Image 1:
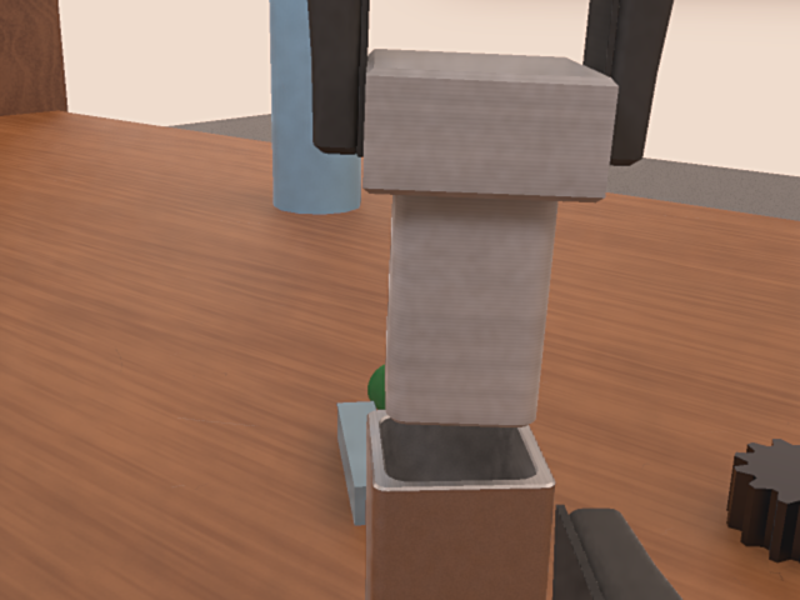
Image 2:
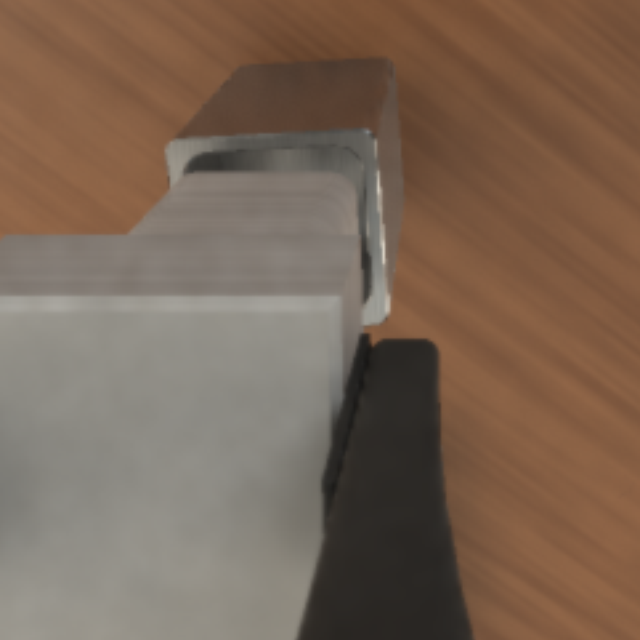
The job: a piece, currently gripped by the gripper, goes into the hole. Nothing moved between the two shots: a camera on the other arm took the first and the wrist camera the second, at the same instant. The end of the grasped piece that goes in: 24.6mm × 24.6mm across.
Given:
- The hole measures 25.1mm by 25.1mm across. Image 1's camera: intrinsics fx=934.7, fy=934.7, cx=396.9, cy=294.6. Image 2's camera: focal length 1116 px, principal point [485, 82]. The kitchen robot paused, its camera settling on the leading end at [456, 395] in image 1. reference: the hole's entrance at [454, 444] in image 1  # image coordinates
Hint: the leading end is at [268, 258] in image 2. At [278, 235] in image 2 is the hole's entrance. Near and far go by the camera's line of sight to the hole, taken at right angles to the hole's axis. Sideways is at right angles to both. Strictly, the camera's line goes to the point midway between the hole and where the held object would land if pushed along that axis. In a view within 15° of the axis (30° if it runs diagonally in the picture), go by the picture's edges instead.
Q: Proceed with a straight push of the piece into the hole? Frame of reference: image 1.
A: No. Turn the piece 3 degrees counterclockwise, as seen from its back end. Then push it straight in.
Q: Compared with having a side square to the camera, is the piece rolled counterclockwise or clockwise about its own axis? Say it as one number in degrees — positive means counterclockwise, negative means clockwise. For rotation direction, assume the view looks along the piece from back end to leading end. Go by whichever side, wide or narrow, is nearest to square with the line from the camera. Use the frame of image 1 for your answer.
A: 6
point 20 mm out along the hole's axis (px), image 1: [458, 337]
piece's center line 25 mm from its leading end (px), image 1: [466, 256]
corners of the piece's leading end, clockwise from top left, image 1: [389, 366], [513, 370], [532, 428], [391, 423]
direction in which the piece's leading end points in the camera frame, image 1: [-0.05, 0.94, 0.33]
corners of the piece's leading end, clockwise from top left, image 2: [179, 176], [350, 176], [354, 337], [188, 337]
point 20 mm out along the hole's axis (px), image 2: [254, 291]
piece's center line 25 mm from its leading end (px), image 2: [226, 336]
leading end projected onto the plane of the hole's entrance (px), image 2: [279, 233]
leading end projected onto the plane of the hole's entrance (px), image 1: [454, 444]
